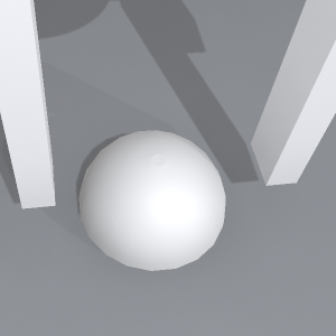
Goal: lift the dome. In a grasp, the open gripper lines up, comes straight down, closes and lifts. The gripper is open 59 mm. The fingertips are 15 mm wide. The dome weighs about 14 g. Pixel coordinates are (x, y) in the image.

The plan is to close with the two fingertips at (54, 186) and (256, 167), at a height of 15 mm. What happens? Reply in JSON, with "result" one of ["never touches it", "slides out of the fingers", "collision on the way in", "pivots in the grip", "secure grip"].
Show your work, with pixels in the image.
Way in: clear.
The fingers overlap it by 8 mm from their tips.
They meet a corner or a slope.
That's too steep for friction to hold.
Answer: {"result": "slides out of the fingers"}
